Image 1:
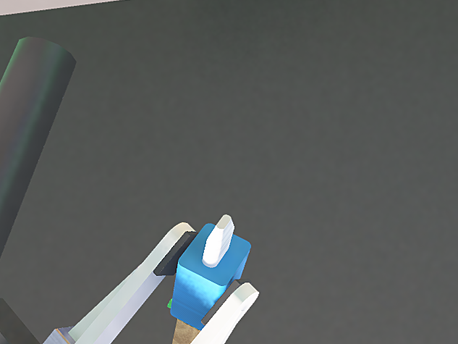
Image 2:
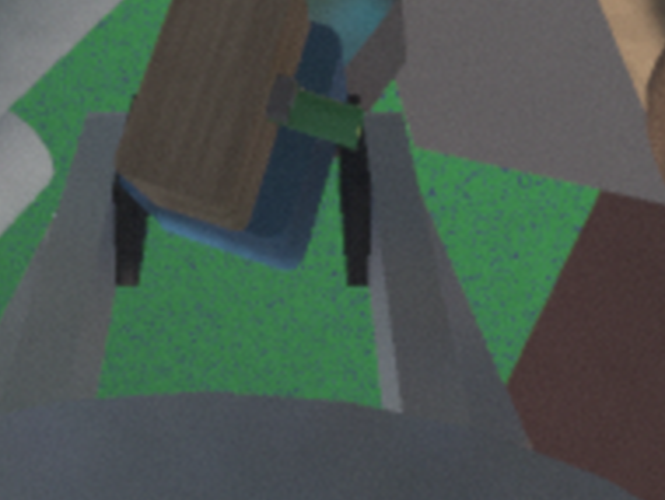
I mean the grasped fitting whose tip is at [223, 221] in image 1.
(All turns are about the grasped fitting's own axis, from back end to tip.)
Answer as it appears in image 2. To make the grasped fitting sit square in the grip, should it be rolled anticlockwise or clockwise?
anticlockwise
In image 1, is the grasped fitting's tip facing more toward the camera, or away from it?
toward
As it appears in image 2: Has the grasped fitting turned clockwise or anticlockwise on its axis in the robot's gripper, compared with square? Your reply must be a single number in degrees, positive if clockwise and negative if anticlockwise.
18
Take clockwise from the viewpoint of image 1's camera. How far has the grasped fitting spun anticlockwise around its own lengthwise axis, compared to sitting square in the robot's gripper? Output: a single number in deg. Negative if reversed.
18
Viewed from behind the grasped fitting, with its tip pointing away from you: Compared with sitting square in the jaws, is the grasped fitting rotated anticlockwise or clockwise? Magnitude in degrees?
clockwise, 18°
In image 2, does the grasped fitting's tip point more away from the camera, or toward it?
away
